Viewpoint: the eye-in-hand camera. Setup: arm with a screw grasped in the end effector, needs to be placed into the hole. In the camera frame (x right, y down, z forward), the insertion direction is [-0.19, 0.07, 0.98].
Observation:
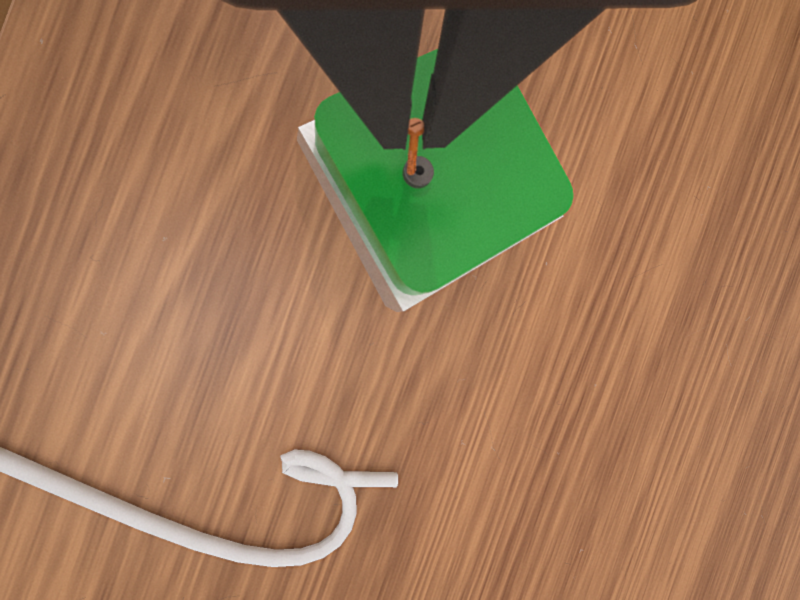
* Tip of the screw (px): [410, 171]
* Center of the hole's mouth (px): [419, 170]
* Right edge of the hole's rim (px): [424, 170]
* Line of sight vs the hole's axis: 25 degrees
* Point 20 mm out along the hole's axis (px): [435, 146]
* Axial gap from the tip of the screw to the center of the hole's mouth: 0.6 mm
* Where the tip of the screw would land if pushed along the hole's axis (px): [410, 172]
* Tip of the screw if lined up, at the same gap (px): [419, 169]
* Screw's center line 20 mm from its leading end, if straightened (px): [425, 147]

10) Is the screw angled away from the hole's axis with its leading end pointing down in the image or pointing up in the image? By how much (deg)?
Down, 19 degrees

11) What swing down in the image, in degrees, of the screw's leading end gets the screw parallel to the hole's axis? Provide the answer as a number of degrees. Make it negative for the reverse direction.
-19

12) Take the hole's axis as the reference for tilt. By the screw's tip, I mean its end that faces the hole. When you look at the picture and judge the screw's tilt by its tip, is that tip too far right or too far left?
The tip is too far right.

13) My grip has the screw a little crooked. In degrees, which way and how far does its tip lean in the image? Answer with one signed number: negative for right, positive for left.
-9°

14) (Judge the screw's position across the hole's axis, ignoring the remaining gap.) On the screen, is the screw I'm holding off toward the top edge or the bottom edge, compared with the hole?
bottom

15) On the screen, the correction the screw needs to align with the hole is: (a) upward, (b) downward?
(a) upward
